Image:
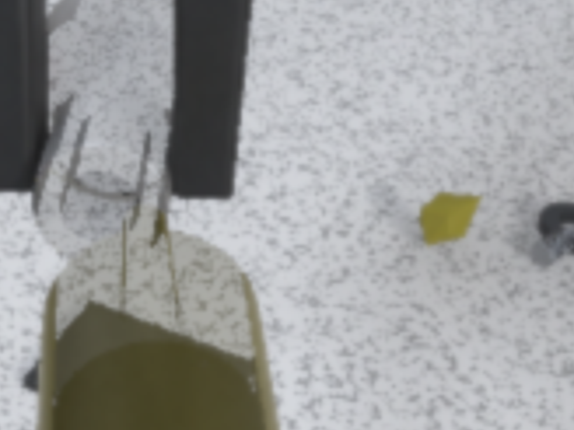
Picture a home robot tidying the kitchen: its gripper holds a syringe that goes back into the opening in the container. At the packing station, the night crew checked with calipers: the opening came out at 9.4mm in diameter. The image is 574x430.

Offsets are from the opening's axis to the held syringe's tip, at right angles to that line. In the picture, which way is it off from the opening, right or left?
right
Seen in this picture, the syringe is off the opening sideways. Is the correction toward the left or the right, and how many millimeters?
Toward the left, 5.4 mm
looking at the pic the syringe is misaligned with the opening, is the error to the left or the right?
to the right
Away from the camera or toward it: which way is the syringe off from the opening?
toward
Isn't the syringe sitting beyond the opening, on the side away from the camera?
No
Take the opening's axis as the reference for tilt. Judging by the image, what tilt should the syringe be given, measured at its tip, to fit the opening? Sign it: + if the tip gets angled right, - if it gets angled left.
5.5°
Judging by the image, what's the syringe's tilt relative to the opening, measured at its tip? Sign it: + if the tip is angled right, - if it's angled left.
-5.5°
